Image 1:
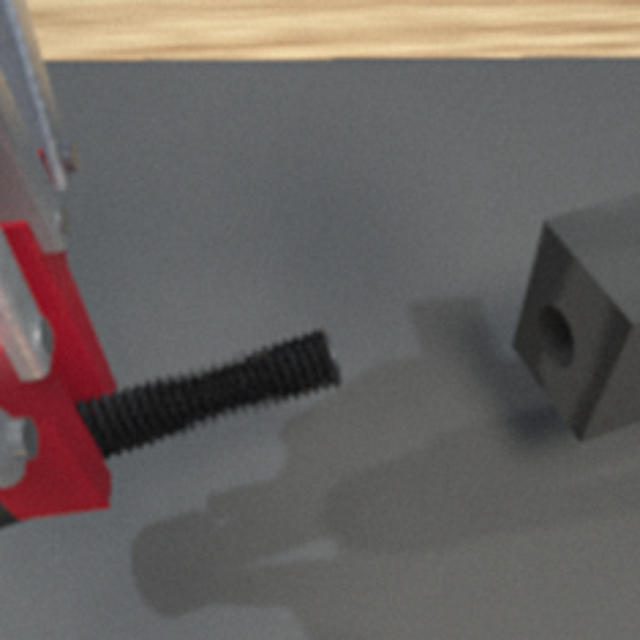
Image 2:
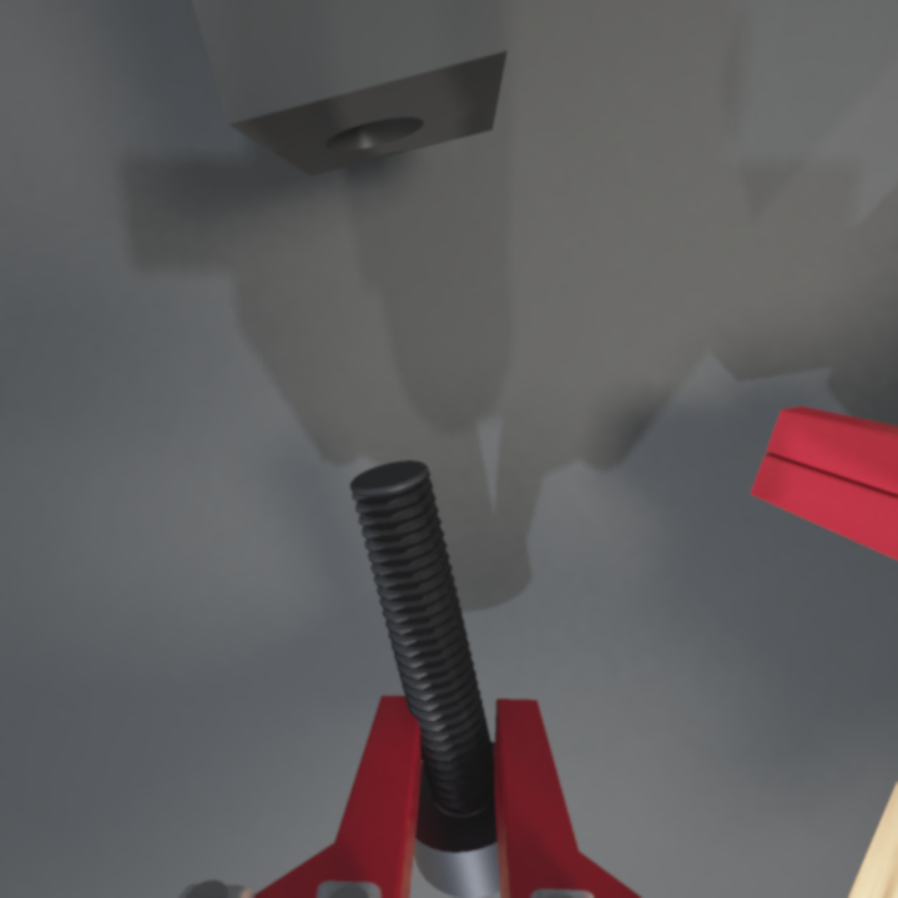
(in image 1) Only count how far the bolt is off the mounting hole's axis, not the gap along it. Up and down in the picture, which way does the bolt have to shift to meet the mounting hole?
Down
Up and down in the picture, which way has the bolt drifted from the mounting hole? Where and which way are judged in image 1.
Up
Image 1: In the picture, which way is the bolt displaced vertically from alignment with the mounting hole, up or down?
Up
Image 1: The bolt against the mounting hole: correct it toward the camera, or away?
toward the camera
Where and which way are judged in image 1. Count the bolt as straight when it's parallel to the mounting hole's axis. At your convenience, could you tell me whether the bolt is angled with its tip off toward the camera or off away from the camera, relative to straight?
Toward
